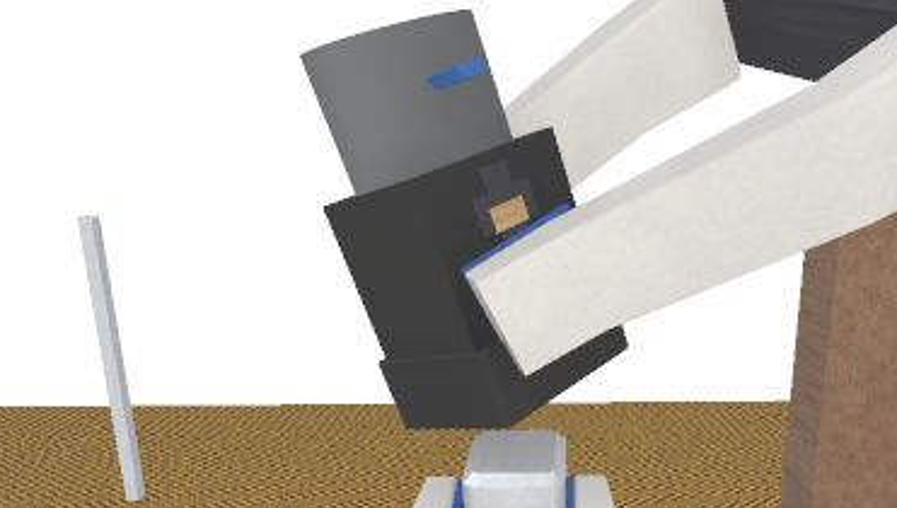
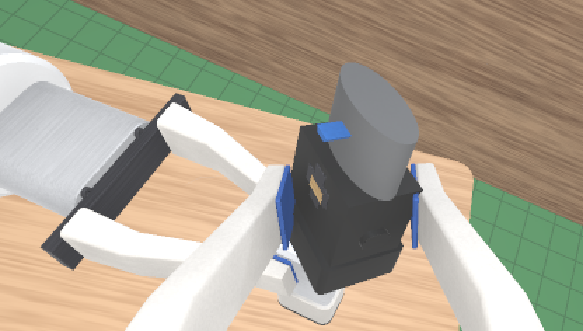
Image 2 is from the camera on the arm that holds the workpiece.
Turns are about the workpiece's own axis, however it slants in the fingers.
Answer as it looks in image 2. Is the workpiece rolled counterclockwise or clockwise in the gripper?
Counterclockwise
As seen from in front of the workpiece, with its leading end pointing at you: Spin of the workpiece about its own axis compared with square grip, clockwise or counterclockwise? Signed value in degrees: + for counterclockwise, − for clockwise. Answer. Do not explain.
-29
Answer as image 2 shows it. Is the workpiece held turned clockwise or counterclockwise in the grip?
Counterclockwise
